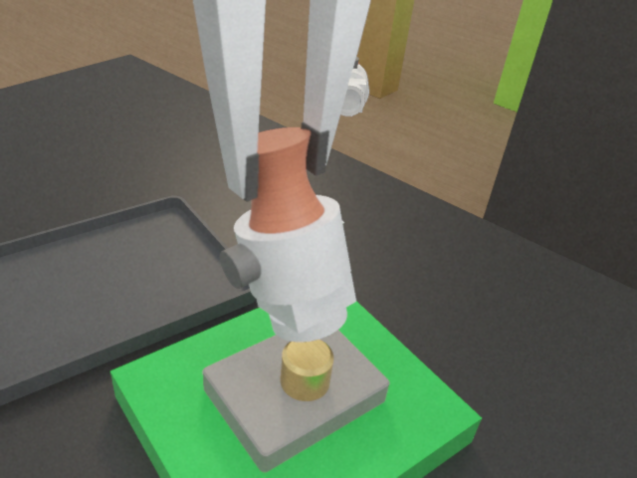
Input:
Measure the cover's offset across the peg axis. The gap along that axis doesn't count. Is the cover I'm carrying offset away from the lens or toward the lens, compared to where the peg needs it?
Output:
It's offset toward the lens.
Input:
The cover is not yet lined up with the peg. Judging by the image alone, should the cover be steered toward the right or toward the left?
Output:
Toward the right
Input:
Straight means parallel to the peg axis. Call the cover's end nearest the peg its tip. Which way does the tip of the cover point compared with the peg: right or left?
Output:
Right
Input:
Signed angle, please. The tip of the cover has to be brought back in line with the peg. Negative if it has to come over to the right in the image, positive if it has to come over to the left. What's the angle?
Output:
16°
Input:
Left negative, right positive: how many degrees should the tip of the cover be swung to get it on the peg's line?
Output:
-16°
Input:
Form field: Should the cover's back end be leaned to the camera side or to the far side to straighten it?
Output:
The back end should be leaned 11° to the camera side.
